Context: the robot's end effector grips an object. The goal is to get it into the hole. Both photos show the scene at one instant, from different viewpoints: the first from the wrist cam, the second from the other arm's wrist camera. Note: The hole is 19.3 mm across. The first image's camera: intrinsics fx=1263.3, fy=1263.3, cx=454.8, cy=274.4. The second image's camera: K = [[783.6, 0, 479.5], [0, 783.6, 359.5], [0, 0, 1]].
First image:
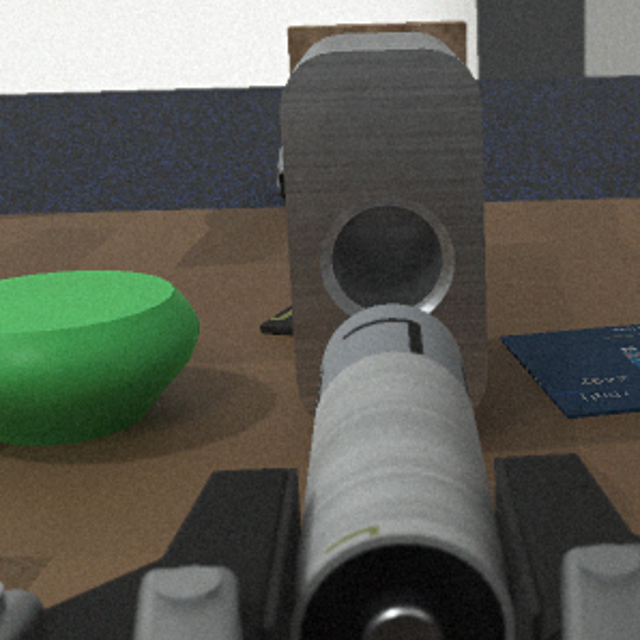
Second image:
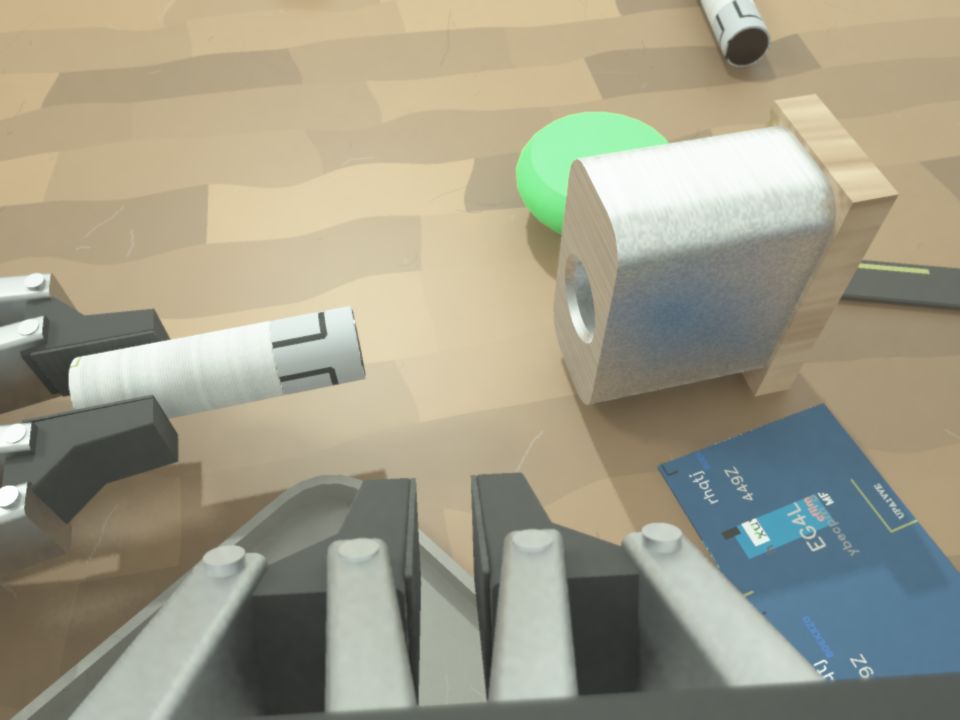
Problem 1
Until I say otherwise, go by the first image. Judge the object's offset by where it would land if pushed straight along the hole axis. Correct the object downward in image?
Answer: No

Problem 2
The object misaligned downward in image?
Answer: Yes

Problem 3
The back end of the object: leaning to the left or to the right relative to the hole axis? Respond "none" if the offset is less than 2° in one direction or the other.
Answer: none

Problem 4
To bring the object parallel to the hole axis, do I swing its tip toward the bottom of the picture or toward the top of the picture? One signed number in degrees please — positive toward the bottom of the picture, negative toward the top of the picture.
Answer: 1
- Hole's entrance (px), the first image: (387, 262)
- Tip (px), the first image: (392, 371)
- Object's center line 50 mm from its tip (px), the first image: (399, 550)
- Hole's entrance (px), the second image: (579, 298)
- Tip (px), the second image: (359, 342)
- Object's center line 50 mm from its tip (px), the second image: (150, 383)
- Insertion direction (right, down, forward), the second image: [0.97, -0.19, 0.14]
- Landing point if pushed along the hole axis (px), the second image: (578, 300)
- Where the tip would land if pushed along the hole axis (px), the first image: (386, 267)
